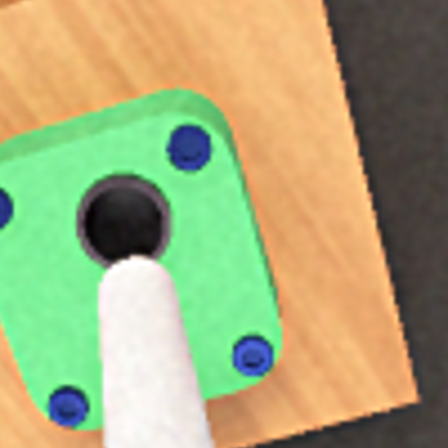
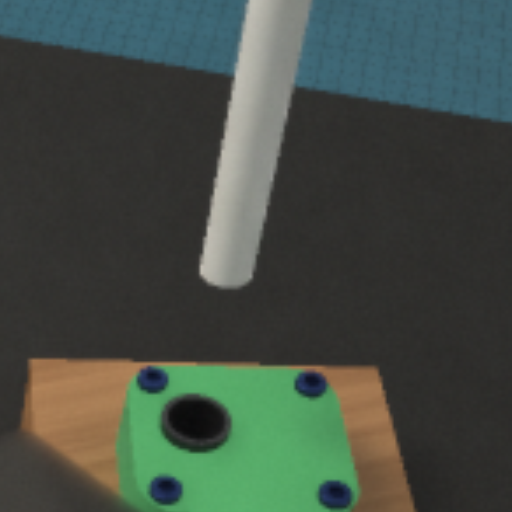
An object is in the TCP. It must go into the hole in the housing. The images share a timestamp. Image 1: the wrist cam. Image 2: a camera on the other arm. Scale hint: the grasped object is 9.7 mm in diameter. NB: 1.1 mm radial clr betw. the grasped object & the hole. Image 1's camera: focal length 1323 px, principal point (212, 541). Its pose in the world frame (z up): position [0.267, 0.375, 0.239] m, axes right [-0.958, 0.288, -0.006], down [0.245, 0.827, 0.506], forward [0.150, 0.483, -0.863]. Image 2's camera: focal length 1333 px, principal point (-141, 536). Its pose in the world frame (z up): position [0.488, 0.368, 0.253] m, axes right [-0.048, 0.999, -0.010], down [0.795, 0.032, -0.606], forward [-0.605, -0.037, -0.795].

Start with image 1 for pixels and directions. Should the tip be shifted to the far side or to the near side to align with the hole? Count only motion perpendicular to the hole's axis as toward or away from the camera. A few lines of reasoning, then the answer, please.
Image 1: tip at (137, 296), hole at (123, 226)
Image 2: tip at (225, 272), hole at (196, 418)
Let g be the gap along the axis, d the offset away from image 1's camera, and s the offset to the right in image 1
s ≈ 3.6 mm
In image 1 it looks 7.9 mm out along the axis: 0.3 g + 0.95 d - 0.03 s = 7.9
In image 2 it looks 28.0 mm out along the axis: 0.7 g - 0.14 d + 0.7 s = 28.0
Solving: g = 35.8 mm, d = -2.9 mm
Final answer: far side
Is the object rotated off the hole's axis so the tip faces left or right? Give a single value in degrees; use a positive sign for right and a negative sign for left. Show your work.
Tip at (137, 296)
30 mm back along its center line: (149, 379)
If it were straight, that would be at (122, 396)
The difference has a component of 23.9 px right
At about 9.64 px/mm, that's 23.9 / 9.64 = 2.5 mm
Its back end leans asin(2.5 / 30) = 5° that way, so its tip points left
Final answer: -5
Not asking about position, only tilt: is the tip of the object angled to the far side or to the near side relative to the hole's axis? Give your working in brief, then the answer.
Tip at (137, 296)
30 mm back along its center line: (149, 379)
If it were straight, that would be at (122, 396)
The difference has a component of 20.9 px to the near side
At about 8.83 px/mm, that's 20.9 / 8.83 = 2.4 mm
Its back end leans asin(2.4 / 30) = 5° that way, so its tip points to the far side
Final answer: far side
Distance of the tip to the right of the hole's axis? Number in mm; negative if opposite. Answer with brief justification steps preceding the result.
Tip at (137, 296), hole at (123, 226)
Gap along the axis ≈ 36.1 mm
Pushed straight in, it lands at (151, 211)
Its miss has a component of 24.2 px right
Scale that way ≈ 6.8 px/mm
Offset = 24.2 / 6.8 = 3.6 mm
Final answer: +3.6
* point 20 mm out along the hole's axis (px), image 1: (114, 270)
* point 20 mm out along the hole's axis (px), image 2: (216, 350)
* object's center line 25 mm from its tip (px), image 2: (249, 154)
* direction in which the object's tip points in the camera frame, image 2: [0.03, 0.69, 0.72]
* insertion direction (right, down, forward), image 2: [0.01, 0.61, 0.80]
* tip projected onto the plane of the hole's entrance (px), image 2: (190, 403)
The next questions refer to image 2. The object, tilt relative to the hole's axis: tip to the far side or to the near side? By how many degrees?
6° to the near side
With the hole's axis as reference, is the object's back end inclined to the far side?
yes
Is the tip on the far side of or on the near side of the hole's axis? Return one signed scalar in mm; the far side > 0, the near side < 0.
+4.1
